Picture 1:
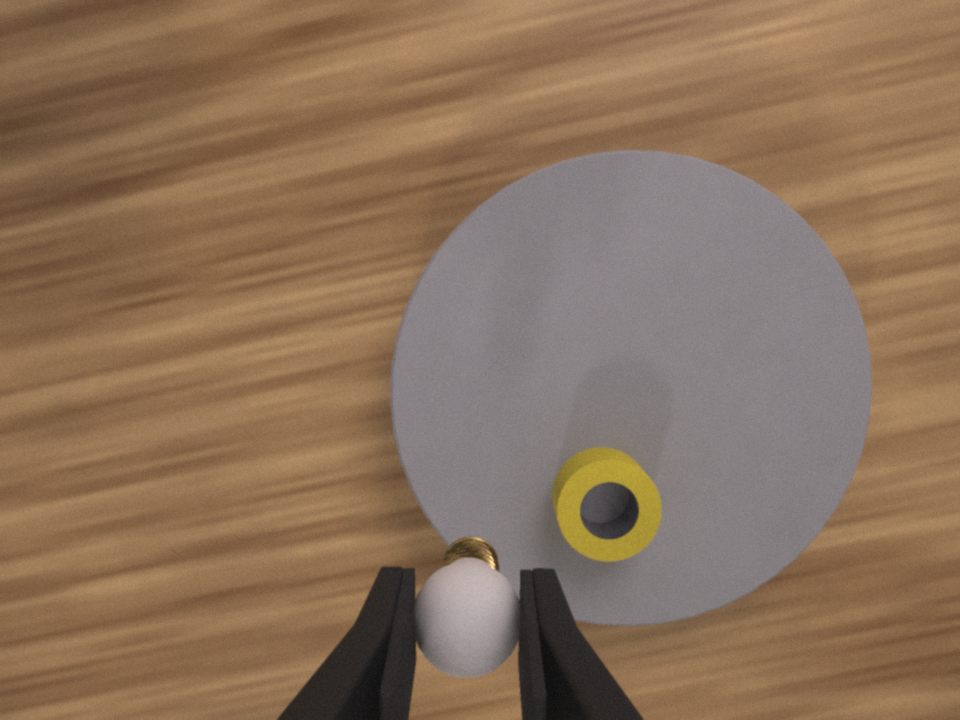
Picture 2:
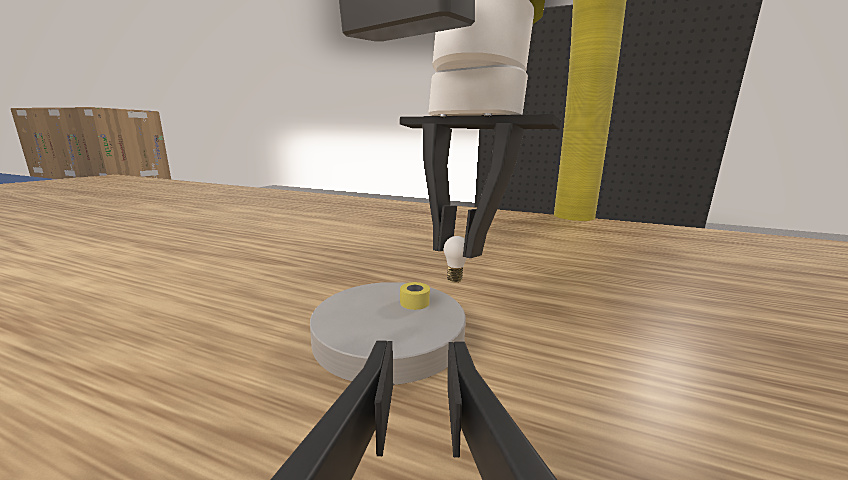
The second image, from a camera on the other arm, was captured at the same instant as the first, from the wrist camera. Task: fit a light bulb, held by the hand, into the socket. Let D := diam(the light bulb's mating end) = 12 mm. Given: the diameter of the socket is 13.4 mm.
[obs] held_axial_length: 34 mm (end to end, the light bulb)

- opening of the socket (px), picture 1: (609, 510)
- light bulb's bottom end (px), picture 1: (471, 561)
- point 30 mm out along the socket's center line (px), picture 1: (636, 559)
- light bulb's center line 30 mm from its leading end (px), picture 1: (465, 633)
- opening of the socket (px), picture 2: (415, 288)
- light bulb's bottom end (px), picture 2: (454, 280)
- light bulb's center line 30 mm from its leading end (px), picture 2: (457, 242)
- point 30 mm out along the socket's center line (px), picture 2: (415, 252)
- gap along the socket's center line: 12 mm
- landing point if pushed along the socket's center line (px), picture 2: (453, 294)
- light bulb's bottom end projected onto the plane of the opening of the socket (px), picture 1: (472, 542)
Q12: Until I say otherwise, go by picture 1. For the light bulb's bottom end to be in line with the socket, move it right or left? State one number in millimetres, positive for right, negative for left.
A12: 32
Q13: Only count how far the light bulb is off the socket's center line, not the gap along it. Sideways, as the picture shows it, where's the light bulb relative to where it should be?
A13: Too far left
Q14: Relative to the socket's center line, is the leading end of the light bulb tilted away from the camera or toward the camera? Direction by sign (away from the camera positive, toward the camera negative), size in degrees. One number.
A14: -2
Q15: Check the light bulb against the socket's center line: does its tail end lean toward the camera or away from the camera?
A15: away
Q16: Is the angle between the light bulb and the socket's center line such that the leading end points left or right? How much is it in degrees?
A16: right, 1°
